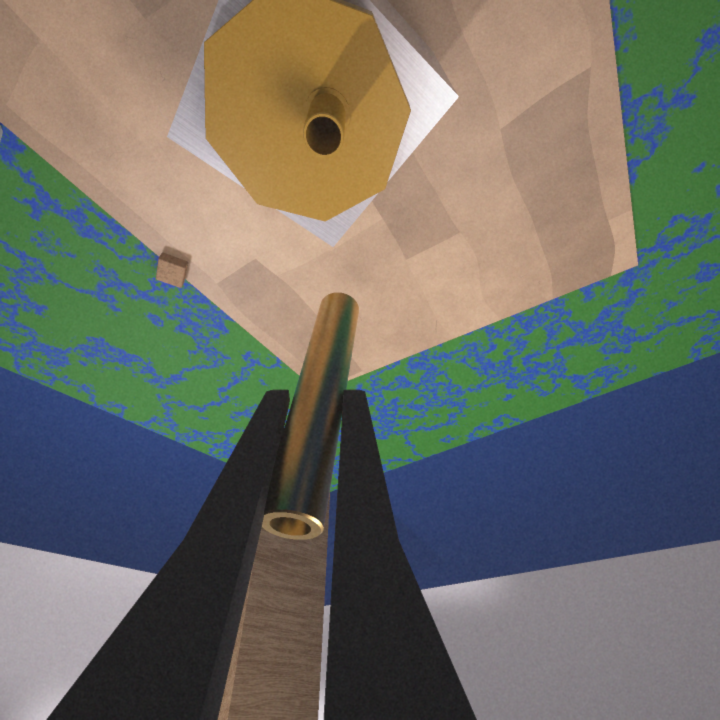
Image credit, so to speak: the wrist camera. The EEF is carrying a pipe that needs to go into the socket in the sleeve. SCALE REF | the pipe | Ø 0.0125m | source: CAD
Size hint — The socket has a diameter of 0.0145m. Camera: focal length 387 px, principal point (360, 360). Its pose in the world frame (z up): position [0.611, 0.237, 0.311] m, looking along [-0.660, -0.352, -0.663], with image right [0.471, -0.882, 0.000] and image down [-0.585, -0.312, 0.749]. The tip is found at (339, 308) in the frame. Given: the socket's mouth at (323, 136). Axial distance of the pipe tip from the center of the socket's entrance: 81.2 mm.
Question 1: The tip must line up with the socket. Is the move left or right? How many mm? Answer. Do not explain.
11.9 mm left

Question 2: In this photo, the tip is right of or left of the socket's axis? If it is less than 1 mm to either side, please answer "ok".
right

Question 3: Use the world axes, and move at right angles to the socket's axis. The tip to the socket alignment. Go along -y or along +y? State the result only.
+y

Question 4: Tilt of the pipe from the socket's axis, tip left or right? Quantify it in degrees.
6.2° right

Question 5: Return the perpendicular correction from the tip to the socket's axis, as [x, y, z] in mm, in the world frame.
[16.1, 18.3, 0.0]

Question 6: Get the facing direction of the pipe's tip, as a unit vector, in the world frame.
[-0.03, -0.12, -0.99]

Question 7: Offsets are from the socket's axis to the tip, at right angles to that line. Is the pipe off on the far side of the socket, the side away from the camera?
Yes

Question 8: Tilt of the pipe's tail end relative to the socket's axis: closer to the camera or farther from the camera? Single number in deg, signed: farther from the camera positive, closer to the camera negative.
-4.0

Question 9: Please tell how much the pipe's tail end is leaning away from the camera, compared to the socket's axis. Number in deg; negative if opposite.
-4.0

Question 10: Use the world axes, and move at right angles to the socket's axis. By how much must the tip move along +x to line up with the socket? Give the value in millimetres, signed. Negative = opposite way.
16.1

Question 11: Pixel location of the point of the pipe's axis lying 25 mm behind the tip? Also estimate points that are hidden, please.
(327, 363)

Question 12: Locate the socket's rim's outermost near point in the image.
(325, 116)

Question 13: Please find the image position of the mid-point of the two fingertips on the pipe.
(316, 395)

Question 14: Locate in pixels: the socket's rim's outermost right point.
(340, 139)

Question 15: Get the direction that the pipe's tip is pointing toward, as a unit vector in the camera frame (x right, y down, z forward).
[0.10, -0.69, 0.72]

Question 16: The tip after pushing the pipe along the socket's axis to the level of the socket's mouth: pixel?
(345, 191)
